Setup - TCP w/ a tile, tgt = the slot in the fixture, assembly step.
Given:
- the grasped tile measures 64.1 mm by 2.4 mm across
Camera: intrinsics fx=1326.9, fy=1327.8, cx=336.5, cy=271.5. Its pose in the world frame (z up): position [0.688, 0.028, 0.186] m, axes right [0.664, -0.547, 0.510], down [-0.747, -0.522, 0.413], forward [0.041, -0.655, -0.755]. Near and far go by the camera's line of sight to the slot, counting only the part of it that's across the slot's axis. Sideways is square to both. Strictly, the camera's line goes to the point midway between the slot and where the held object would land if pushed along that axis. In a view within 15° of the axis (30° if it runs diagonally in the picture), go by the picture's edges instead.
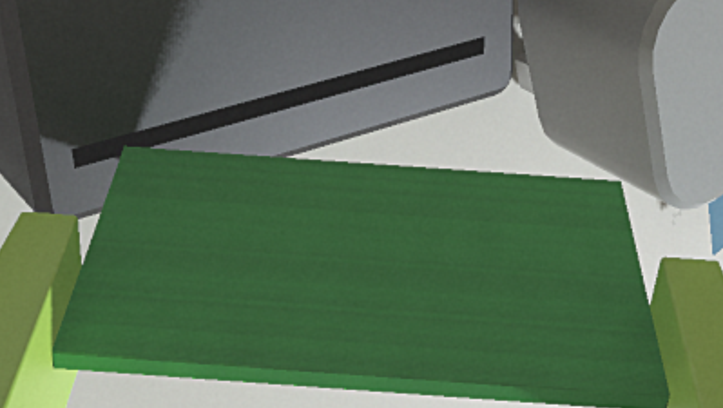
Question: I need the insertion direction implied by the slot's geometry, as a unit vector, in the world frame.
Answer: [0.00, 0.00, -1.00]
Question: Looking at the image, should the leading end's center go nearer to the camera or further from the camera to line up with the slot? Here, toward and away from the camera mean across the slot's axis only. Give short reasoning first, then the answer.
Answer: Leading end at (371, 170), slot at (293, 97)
Gap along the axis ≈ 17.7 mm
Pushed straight in, it lands at (304, 125)
Its miss has a component of 23.8 px further from the camera
Scale that way ≈ 5.9 px/mm
Offset = 23.8 / 5.9 = 4.0 mm
Answer: Nearer
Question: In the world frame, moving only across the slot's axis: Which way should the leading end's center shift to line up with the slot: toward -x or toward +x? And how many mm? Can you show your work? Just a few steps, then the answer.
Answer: Move toward the bottom of the picture ≈ -2.4 mm, along [-0.98, -0.19, 0.00]
Move further from the camera ≈ -4.0 mm, along [0.19, -0.98, 0.00]
x: -2.4 × -0.98 + -4.0 × 0.19 = 1.6 mm
Answer: +x, 1.6 mm
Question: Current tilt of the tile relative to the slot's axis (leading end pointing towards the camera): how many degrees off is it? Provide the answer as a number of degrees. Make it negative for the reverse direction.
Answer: -23
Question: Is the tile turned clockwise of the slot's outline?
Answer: Yes.
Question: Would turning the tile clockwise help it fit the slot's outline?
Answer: No.
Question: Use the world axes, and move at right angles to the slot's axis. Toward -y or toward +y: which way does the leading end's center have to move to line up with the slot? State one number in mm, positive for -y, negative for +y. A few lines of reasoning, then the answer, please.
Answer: Move toward the bottom of the picture ≈ -2.4 mm, along [-0.98, -0.19, 0.00]
Move further from the camera ≈ -4.0 mm, along [0.19, -0.98, 0.00]
y: -2.4 × -0.19 + -4.0 × -0.98 = 4.4 mm
Answer: -4.4
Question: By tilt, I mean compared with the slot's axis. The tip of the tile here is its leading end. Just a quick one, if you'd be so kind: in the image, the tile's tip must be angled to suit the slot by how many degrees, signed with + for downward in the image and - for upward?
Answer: +27°
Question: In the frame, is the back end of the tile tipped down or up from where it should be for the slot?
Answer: down
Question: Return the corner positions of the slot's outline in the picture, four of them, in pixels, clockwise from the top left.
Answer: (71, 149), (483, 36), (483, 53), (75, 168)
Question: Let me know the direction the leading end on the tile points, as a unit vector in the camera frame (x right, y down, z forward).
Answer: [0.05, -0.59, 0.81]
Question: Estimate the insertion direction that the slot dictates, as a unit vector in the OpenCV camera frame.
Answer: [-0.51, -0.41, 0.75]
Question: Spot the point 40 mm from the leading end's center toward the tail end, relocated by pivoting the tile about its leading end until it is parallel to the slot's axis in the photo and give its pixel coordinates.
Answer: (570, 303)
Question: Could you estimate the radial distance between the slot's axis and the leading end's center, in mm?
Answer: 4.7 mm
